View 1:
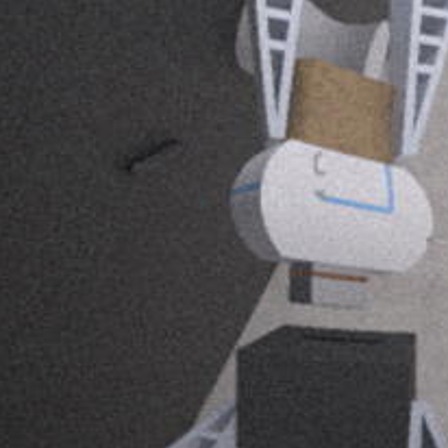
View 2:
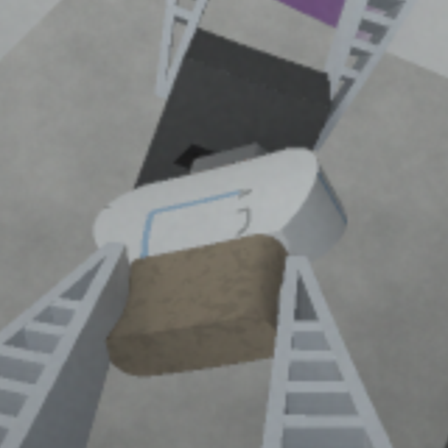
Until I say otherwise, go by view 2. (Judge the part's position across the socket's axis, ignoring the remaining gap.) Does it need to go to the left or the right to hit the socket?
left

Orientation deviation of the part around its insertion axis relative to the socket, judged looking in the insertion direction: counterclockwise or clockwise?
counterclockwise

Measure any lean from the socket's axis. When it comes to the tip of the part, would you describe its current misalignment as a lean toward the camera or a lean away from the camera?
Toward

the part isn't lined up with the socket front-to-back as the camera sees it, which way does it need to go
back, away from the camera

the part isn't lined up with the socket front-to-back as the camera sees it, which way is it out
forward, toward the camera
